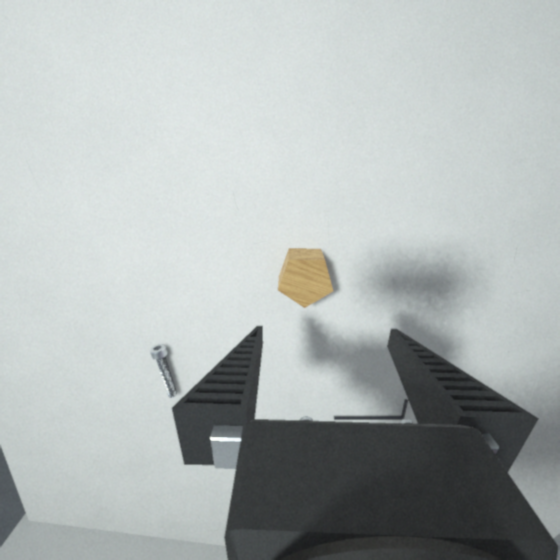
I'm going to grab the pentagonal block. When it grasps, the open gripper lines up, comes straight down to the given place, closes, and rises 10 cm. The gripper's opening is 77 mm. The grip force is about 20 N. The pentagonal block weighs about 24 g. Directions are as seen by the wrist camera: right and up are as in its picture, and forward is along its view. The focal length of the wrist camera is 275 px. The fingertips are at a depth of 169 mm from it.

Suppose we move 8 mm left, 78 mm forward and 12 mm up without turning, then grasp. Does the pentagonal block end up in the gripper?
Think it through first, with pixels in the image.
Open fingertips: (259, 304) and (345, 306)
Their height above the table: 14 mm
Way in: clear.
The fingers overlap it by 15 mm from their tips.
They only catch its edge, so the first finger pushes it aside.
Answer: No.
